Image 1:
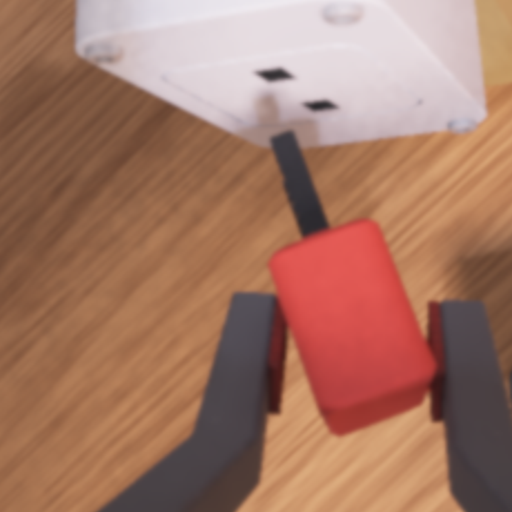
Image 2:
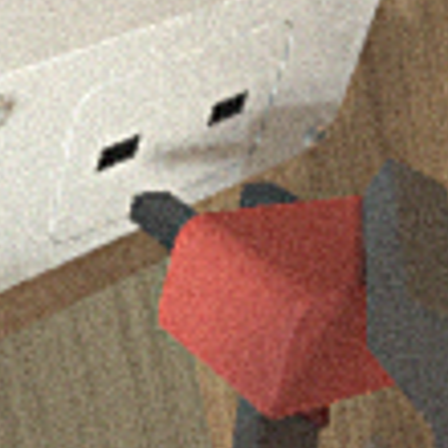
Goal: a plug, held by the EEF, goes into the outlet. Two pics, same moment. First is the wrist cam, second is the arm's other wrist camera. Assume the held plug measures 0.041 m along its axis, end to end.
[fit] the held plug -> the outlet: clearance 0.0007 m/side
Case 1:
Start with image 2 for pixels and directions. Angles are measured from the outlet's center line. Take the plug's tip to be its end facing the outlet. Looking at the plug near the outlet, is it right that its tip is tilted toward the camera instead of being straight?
No

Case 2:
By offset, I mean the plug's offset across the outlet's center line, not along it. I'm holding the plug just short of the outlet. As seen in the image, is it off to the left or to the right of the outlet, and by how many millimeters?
To the left, 4 mm

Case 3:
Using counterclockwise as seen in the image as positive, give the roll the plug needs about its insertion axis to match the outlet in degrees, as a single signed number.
18

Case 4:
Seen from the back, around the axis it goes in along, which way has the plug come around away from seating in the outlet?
Clockwise

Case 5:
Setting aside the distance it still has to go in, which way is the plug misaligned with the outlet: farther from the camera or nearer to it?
Nearer

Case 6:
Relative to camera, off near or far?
Near

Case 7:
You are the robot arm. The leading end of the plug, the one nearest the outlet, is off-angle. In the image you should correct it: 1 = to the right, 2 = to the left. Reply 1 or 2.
1

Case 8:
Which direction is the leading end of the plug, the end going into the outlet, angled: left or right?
left
